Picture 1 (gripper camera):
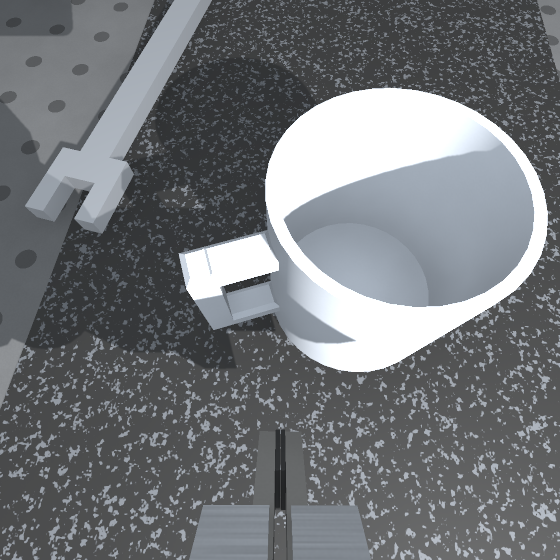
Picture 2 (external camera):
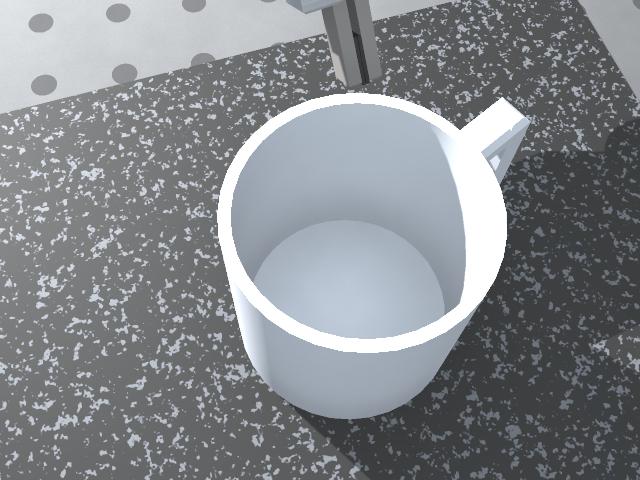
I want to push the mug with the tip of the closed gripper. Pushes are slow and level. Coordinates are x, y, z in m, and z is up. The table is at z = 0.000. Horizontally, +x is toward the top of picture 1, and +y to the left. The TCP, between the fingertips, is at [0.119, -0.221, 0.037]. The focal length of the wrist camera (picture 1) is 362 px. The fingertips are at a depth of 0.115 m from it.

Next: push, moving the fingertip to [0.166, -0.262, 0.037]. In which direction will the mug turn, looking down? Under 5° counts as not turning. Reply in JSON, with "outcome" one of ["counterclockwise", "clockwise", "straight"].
{"outcome": "counterclockwise"}

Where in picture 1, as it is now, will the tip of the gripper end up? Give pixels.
[392, 306]

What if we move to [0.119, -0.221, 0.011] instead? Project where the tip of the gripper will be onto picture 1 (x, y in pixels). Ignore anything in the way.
[280, 446]

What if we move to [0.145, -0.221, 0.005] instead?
[280, 377]

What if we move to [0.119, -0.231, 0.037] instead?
[311, 447]

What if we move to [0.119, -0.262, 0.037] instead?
[409, 447]

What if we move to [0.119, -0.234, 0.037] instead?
[322, 447]
